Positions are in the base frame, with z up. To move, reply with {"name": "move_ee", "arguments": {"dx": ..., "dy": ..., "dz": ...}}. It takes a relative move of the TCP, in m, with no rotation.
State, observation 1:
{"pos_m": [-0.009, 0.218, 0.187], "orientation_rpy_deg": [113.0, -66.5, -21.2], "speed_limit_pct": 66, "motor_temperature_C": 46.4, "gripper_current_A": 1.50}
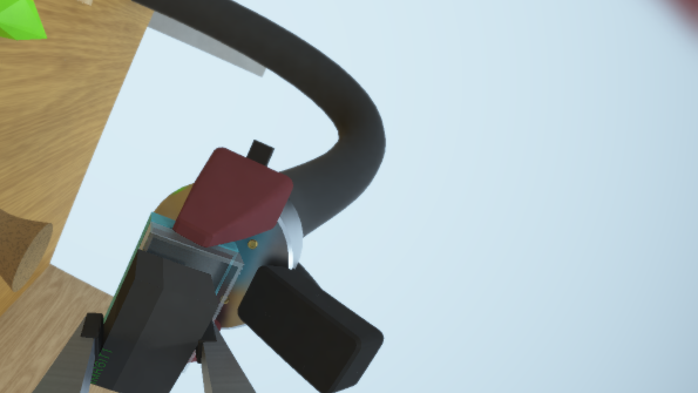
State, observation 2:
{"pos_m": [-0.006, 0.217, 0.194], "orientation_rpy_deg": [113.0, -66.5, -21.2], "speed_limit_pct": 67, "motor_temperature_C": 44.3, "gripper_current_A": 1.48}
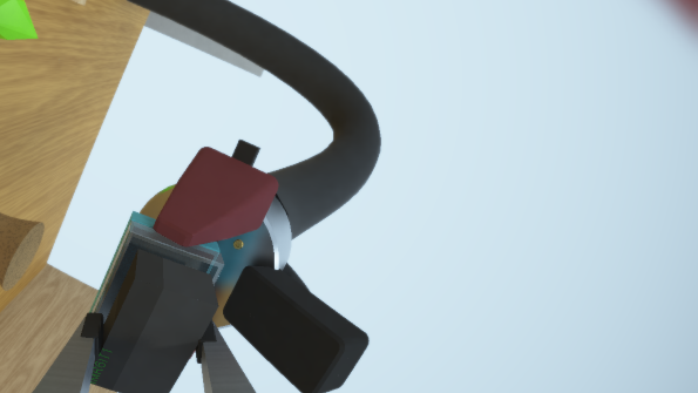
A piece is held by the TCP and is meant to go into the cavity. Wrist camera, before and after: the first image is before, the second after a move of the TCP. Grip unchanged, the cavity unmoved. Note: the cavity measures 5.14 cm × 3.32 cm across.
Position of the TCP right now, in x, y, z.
[-0.006, 0.217, 0.194]

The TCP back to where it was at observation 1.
{"name": "move_ee", "arguments": {"dx": -0.003, "dy": 0.001, "dz": -0.007}}
